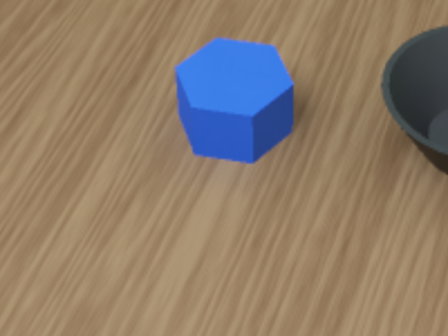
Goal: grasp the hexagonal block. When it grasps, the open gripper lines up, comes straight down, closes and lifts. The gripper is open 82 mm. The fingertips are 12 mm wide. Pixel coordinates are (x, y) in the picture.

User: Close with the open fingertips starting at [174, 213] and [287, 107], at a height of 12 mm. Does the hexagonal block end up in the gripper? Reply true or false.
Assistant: false
